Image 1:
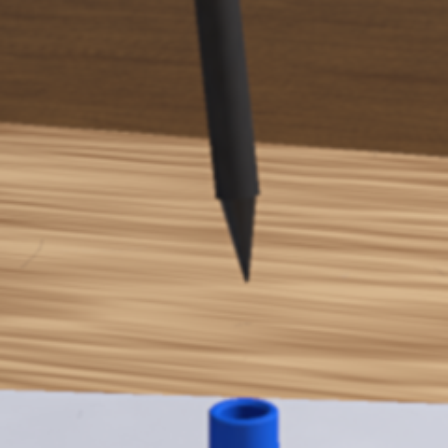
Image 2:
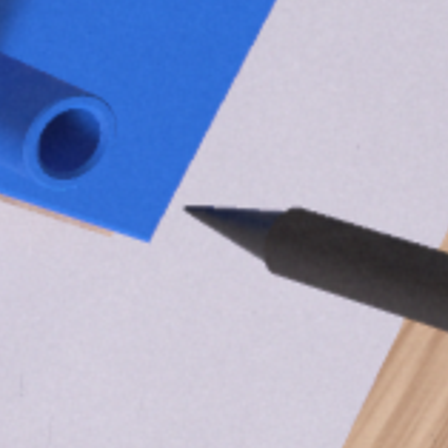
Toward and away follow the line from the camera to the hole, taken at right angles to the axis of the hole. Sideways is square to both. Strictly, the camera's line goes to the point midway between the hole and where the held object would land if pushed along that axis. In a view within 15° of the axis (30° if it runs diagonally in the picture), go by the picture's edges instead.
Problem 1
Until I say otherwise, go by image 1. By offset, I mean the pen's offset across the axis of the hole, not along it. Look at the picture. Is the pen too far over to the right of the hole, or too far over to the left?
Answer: right
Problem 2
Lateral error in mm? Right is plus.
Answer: 1.1 mm
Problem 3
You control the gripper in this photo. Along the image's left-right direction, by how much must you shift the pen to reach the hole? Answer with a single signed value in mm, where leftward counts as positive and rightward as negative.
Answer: +1.1 mm
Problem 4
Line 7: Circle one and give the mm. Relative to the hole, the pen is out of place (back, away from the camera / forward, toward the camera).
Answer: Forward, toward the camera, 0.7 mm
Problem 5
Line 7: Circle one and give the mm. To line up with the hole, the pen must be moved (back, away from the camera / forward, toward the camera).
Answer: Back, away from the camera, 0.7 mm
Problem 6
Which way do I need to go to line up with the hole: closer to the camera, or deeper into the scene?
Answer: Deeper into the scene.
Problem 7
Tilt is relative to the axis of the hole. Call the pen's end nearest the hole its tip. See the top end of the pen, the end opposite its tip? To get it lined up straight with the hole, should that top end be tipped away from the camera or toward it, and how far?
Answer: Toward the camera, 8.1 degrees.
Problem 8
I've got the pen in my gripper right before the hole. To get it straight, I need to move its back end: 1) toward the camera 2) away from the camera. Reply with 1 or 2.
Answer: 1
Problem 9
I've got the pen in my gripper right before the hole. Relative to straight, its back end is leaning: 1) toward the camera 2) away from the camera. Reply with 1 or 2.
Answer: 2
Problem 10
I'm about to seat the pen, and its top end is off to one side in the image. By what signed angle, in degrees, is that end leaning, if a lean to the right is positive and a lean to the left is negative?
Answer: -5.1°
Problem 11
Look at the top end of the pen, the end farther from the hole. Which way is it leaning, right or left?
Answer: Left
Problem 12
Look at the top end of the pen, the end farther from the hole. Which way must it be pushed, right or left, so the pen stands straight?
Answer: Right
